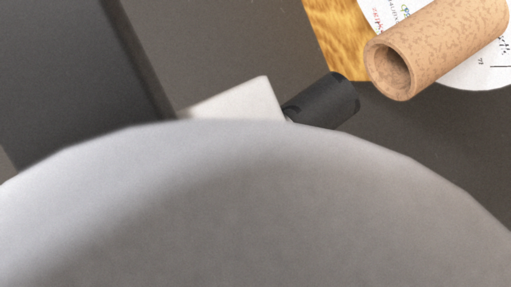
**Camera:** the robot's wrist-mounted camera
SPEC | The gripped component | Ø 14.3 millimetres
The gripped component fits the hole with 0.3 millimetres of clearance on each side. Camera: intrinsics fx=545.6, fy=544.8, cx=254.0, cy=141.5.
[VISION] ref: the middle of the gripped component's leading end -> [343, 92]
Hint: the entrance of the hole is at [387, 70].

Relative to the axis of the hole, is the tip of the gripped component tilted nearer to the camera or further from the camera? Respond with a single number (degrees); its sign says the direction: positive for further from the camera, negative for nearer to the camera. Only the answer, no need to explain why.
-1
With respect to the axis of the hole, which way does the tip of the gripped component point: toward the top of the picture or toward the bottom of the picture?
Up
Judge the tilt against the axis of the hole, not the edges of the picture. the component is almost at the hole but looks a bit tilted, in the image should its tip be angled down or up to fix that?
its tip should be angled down.
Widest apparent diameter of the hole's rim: 49 px
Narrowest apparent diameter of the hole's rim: 29 px
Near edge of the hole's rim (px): [400, 62]
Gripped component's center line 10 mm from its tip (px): [317, 110]
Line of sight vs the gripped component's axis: 60 deg
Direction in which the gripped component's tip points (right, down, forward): [0.77, -0.55, 0.33]
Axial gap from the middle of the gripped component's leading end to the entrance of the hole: 19.1 mm
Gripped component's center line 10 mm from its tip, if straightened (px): [317, 108]
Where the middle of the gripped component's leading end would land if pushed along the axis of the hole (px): [389, 61]
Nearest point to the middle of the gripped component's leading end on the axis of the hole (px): [342, 100]
